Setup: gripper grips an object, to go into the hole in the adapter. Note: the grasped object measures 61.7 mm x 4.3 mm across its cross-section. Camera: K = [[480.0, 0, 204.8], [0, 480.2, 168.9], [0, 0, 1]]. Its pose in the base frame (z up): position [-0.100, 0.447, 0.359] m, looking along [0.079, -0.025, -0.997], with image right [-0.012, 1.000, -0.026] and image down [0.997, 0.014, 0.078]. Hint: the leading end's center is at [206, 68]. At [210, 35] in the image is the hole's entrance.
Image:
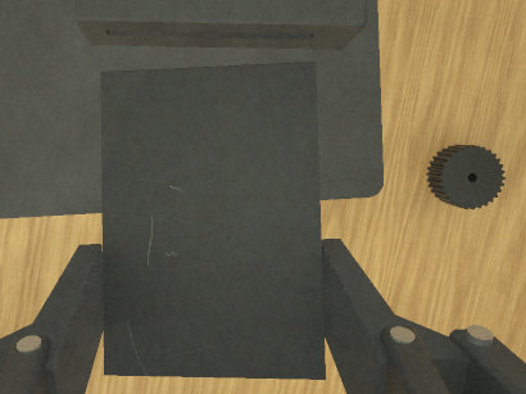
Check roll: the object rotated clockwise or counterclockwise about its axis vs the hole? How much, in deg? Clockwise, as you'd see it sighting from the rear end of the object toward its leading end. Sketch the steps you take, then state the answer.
Across its leading end, its midline runs from [103, 73] to [314, 63]
Matched to the hole, that would run from [99, 70] to [312, 66]
So it's rolled about 7° counterclockwise
So: counterclockwise, 7°
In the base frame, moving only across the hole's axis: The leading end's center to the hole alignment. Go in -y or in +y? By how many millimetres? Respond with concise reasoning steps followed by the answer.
Move right ≈ 0.9 mm, along [0.00, 1.00, -0.02]
Move away from the camera ≈ 5.0 mm, along [0.14, -0.02, -0.99]
y: 0.9 × 1.0 + 5.0 × -0.02 = 0.8 mm
So: +y, 0.8 mm
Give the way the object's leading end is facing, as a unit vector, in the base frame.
[-0.99, -0.04, -0.12]
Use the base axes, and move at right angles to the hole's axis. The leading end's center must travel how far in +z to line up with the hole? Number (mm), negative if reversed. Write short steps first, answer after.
Move right ≈ 0.9 mm, along [0.00, 1.00, -0.02]
Move away from the camera ≈ 5.0 mm, along [0.14, -0.02, -0.99]
z: 0.9 × -0.02 + 5.0 × -0.99 = -5.0 mm
So: -5.0
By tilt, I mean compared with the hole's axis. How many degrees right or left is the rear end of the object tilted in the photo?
2° right.
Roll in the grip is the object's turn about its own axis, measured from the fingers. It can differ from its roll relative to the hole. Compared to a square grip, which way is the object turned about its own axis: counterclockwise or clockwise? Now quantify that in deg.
counterclockwise, 7°
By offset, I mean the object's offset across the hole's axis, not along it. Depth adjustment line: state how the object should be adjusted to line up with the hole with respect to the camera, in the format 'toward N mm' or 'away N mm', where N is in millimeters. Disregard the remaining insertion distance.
away 5.0 mm
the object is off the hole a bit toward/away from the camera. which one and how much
toward, 5.0 mm
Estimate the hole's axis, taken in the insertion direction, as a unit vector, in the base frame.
[-0.99, 0.00, -0.14]
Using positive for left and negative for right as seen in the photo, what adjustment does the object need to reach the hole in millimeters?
-0.9 mm
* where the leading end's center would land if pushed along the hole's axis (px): [207, 29]
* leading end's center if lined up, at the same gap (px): [209, 73]
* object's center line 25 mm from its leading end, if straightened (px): [205, 154]
